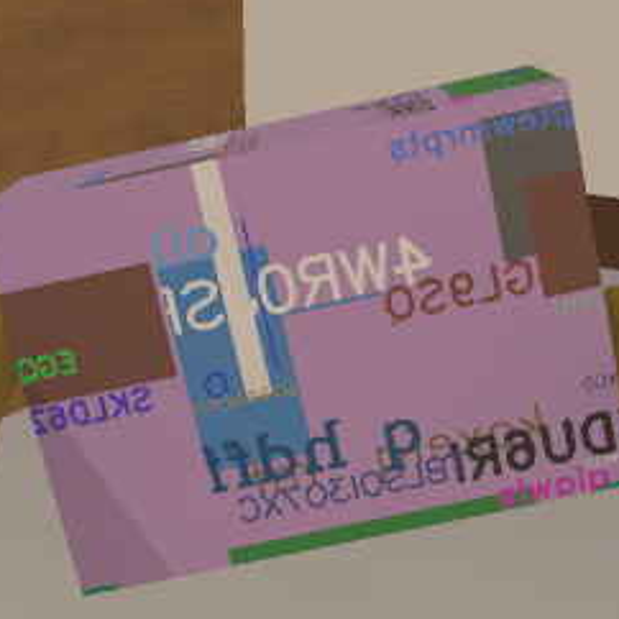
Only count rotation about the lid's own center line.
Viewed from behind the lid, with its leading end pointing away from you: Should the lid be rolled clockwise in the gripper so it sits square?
yes
